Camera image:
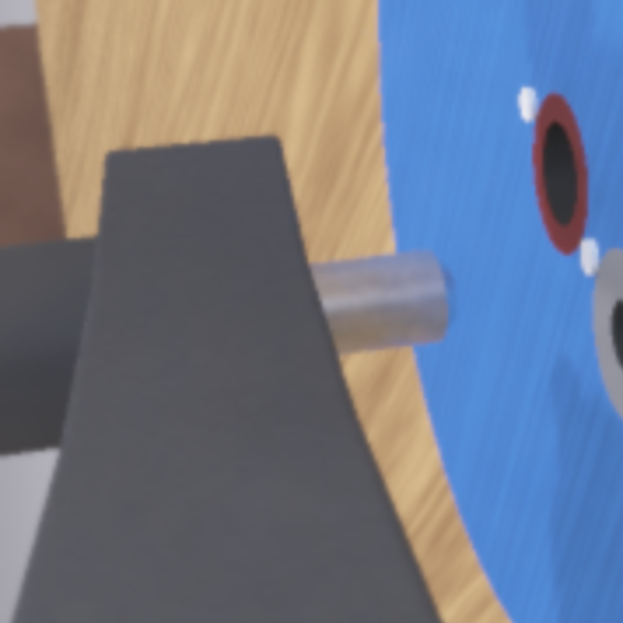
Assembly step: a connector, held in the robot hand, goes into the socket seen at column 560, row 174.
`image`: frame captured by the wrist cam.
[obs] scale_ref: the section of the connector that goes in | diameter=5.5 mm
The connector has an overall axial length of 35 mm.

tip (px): (447, 293)
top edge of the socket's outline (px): (554, 121)
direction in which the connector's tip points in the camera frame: [0.97, -0.11, 0.20]

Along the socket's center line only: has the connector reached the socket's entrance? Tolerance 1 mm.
no
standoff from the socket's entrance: 7 mm
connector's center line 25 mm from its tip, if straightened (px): (23, 335)
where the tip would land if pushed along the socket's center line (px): (557, 282)

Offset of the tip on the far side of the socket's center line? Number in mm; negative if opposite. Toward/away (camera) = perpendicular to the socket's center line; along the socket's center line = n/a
2

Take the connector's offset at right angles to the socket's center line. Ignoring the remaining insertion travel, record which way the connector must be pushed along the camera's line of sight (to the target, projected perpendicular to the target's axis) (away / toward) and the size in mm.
Toward, 2 mm

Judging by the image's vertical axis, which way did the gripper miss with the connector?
Down

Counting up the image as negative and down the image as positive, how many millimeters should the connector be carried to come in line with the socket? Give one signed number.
-6 mm

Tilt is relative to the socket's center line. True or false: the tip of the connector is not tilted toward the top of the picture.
False

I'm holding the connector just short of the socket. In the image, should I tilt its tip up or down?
Down
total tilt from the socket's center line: 2 degrees
